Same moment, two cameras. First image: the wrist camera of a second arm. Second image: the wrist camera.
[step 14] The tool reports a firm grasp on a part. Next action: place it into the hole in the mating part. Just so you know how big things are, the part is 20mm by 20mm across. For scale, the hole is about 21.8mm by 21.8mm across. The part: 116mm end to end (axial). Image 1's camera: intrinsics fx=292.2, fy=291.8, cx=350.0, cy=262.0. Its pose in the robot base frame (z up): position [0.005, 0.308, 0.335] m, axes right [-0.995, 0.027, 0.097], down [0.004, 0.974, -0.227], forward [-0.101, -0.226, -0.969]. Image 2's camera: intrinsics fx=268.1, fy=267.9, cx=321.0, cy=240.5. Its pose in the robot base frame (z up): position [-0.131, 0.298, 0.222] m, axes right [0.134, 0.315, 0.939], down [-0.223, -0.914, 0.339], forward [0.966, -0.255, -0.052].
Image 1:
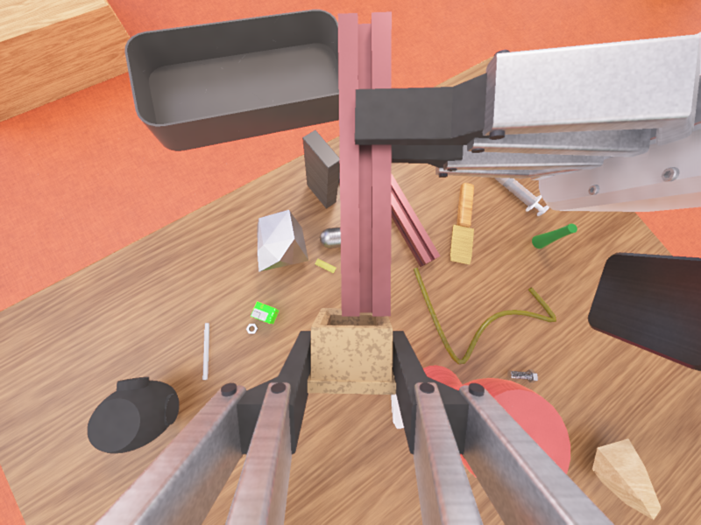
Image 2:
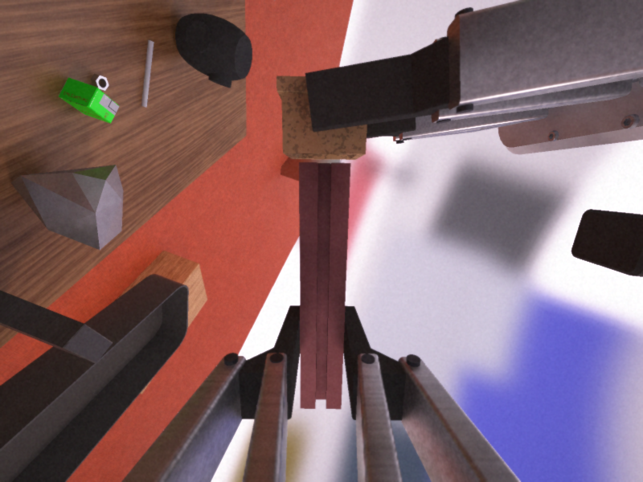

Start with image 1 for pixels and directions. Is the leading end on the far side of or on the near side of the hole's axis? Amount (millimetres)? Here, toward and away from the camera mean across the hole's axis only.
0 mm

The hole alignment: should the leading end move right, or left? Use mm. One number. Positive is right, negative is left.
-6

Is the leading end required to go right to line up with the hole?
no

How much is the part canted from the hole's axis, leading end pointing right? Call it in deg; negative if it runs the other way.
0.8

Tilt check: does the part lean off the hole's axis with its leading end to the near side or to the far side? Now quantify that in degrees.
0.2 degrees to the near side
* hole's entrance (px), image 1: x=352, y=317
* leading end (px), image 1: x=365, y=310
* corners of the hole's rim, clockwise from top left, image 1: x=330, y=310, x=375, y=311, x=378, y=324, x=325, y=323
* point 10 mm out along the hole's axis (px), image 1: x=352, y=294
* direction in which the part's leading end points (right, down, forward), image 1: [0.01, 1.00, 0.08]
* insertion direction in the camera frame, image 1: [0.00, 1.00, 0.08]
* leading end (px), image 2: x=324, y=163
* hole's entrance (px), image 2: x=323, y=156
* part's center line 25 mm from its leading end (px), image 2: x=323, y=222
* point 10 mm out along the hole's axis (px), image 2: x=323, y=180
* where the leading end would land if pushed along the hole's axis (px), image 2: x=324, y=155
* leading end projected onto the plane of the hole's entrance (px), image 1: x=365, y=317

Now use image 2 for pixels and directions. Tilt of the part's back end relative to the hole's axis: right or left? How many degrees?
0.2 degrees left

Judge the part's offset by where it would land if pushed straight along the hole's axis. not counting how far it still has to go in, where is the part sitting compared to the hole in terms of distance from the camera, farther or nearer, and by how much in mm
nearer, 6 mm
